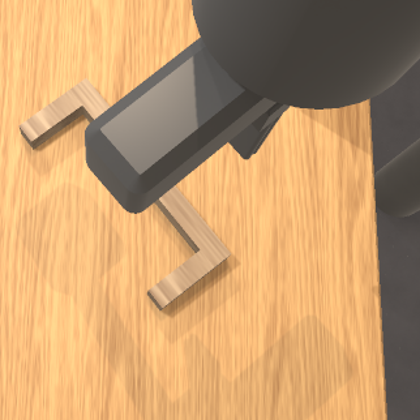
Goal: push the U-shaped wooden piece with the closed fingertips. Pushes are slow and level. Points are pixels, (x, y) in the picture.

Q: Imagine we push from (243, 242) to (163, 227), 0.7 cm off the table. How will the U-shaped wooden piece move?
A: It slides, and turns clockwise by about 15° (seen from above).
